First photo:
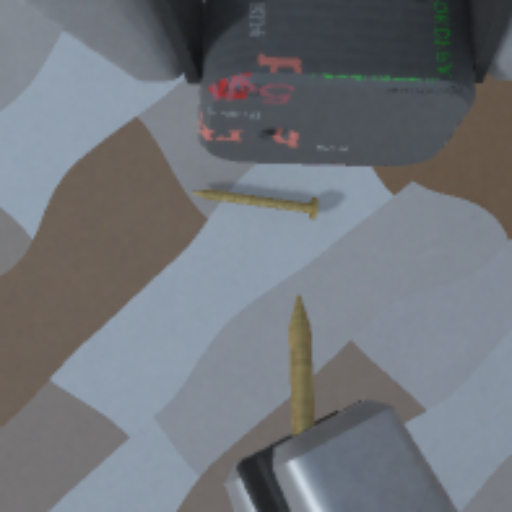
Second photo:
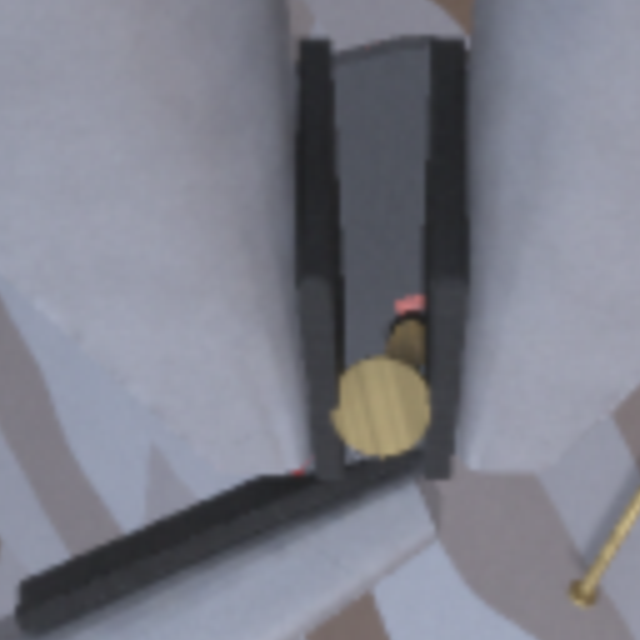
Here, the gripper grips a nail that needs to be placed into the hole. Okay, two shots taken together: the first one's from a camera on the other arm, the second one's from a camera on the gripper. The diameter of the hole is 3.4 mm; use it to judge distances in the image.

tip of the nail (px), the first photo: [298, 294]
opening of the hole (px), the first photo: [276, 134]
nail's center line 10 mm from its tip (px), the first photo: [301, 381]
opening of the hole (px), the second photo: [411, 332]
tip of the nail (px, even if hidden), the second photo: [414, 332]
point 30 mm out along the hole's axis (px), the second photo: [417, 392]
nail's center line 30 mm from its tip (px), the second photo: [383, 400]
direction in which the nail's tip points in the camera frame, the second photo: [0.03, -0.19, 0.98]
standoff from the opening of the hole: 19.4 mm
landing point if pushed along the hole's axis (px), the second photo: [410, 299]
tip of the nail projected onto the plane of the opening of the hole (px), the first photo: [296, 136]

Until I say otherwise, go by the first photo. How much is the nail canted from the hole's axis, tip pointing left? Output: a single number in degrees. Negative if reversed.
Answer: 1

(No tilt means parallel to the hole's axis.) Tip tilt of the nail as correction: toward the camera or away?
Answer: As correction, the tip should be tilted 4° toward the camera.

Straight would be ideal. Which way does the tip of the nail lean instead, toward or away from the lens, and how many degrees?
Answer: Away from the lens, 4°

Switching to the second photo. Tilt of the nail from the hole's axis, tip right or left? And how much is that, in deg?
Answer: right, 4 degrees

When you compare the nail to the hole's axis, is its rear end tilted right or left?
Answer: left
